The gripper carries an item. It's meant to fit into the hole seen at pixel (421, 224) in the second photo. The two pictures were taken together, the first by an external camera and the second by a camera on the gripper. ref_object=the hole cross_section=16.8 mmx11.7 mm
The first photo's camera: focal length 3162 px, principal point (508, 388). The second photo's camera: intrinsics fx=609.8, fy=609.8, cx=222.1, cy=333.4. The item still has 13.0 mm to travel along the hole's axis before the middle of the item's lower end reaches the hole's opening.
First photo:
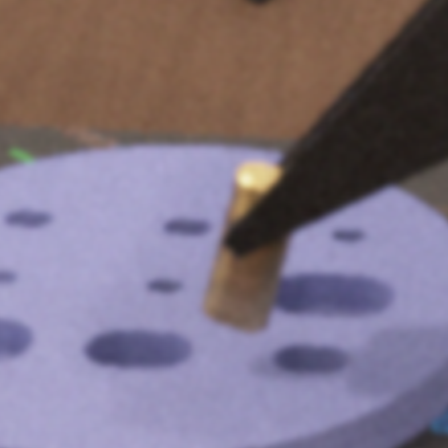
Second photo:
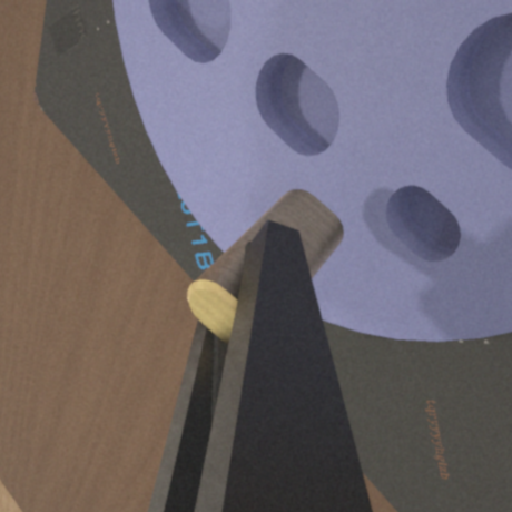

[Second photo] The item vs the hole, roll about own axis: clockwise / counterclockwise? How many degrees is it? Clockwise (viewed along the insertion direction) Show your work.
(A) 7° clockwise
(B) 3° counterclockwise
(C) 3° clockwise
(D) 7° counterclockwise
Across its tip, its midline runs from (289, 197) to (336, 238)
Matched to the hole, that would run from (287, 199) to (338, 236)
So it's rolled about 7° clockwise
=> A

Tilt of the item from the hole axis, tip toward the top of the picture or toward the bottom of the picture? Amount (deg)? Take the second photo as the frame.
15° up

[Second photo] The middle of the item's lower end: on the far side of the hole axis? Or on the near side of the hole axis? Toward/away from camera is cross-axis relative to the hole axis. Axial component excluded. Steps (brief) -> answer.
The second photo: tip at (313, 217), hole at (421, 224)
The first photo: tip at (233, 319), hole at (310, 358)
Let g be the gap along the axis, d the offset away from the second photo's camera, and s the offset downward in the second photo
s ≈ -10.3 mm
In the second photo it looks 17.3 mm out along the axis: 0.52 g + 0.85 d + 0.07 s = 17.3
In the first photo it looks 8.7 mm out along the axis: 0.87 g - 0.41 d - 0.28 s = 8.7
Solving: g = 12.9 mm, d = 13.3 mm
=> Far side

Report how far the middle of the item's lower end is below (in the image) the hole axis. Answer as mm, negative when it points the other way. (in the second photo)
-10.3

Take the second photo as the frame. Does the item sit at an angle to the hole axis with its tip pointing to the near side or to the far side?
Far side

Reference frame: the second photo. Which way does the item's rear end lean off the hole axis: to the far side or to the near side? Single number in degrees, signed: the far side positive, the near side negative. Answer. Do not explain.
-5
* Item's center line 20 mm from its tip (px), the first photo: (255, 240)
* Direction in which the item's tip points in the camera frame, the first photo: [-0.27, 0.80, 0.54]
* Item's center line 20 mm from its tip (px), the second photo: (266, 269)
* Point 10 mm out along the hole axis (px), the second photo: (395, 238)
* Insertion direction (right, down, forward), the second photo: [0.69, -0.37, 0.62]
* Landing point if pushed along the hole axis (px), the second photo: (350, 202)
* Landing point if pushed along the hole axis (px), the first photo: (235, 372)
